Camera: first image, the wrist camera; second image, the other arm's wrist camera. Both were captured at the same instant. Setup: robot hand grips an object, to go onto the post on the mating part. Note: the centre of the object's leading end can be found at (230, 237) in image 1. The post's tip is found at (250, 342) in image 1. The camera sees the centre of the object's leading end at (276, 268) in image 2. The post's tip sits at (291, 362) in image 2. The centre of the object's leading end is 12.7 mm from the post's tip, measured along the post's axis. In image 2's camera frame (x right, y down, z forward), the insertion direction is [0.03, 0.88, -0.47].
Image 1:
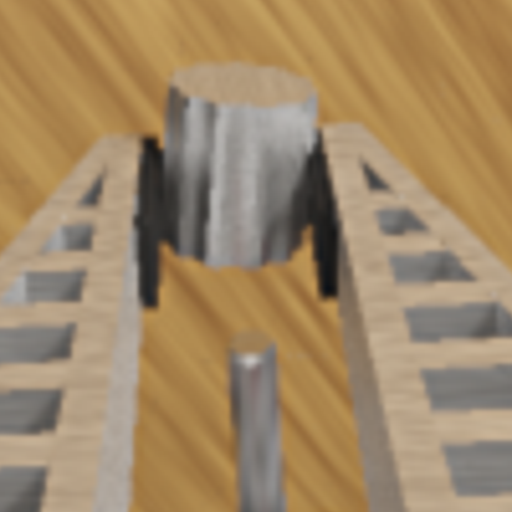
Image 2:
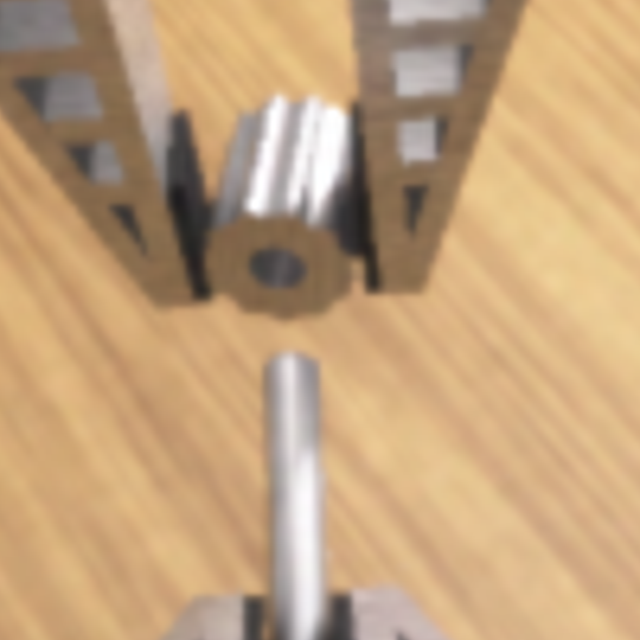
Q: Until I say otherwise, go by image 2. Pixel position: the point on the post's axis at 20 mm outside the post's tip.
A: (285, 195)
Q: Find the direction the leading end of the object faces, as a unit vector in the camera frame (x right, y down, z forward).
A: [-0.12, 0.76, -0.64]
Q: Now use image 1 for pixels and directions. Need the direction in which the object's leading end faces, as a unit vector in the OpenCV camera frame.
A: [-0.08, 0.98, 0.19]
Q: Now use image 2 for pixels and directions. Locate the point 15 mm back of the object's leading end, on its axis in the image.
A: (296, 171)
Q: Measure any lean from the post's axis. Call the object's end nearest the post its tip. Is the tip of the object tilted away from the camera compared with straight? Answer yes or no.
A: no
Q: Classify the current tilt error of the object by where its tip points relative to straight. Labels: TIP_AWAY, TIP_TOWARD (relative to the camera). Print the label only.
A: TIP_TOWARD
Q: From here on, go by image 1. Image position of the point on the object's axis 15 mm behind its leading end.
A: (241, 108)
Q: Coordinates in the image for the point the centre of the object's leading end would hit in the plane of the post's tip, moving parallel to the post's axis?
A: (237, 328)
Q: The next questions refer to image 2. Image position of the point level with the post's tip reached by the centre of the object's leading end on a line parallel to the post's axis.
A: (279, 375)
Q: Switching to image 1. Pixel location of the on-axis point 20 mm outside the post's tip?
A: (240, 194)
